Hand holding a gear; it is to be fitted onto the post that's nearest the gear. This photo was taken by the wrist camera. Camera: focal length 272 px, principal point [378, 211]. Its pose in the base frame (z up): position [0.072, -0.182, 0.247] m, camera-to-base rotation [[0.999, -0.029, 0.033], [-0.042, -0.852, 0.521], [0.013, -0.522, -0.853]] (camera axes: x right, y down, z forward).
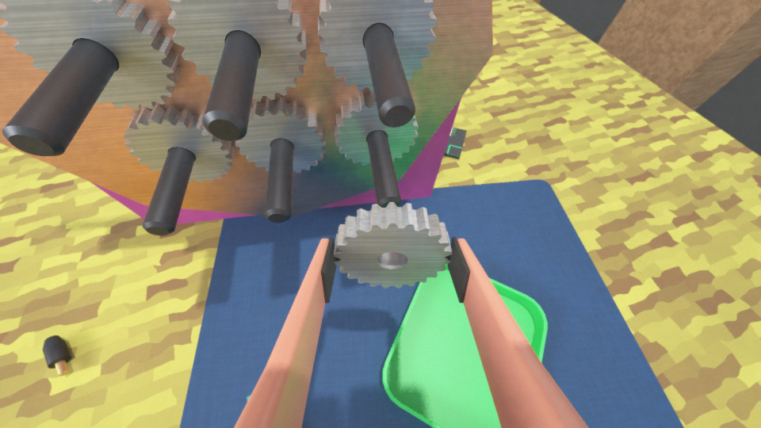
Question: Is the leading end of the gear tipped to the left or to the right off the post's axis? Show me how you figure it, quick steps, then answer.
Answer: Leading end at [391, 240]
10 mm back along its center line: [392, 258]
If it were straight, that would be at [395, 260]
The difference has a component of 2.4 px to the left
At about 2.22 px/mm, that's 2.4 / 2.22 = 1.1 mm
Its rear end leans asin(1.1 / 10) = 6° that way, so its leading end points to the right
So: Right
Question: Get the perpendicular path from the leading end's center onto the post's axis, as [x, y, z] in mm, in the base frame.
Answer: [2.7, 0.3, -4.1]
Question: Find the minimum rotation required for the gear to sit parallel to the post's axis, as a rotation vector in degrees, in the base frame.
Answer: [11, 1, 8]
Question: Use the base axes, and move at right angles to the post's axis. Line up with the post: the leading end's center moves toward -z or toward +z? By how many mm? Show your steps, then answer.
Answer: Move to the right ≈ 2.2 mm, along [0.99, 0.09, 0.14]
Move away from the viewer ≈ 4.4 mm, along [0.14, 0.01, -0.99]
z: 2.2 × 0.14 + 4.4 × -0.99 = -4.0 mm
So: -z, 4.0 mm
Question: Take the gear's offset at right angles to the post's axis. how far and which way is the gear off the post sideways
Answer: 2.2 mm left
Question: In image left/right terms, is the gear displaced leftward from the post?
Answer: Yes
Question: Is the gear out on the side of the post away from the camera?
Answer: No
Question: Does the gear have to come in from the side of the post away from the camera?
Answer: No
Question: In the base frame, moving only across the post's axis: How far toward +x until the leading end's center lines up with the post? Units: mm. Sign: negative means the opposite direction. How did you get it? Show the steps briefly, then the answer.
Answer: Move to the right ≈ 2.2 mm, along [0.99, 0.09, 0.14]
Move away from the viewer ≈ 4.4 mm, along [0.14, 0.01, -0.99]
x: 2.2 × 0.99 + 4.4 × 0.14 = 2.8 mm
So: 2.8
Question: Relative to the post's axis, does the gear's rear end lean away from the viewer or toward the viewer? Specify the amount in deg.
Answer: Toward, 12 deg
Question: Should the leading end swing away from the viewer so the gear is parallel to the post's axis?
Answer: No
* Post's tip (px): [389, 206]
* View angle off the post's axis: 58 deg
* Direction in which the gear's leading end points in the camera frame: [0.00, -0.74, 0.68]
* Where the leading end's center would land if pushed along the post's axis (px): [384, 202]
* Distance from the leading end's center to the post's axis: 4.9 mm
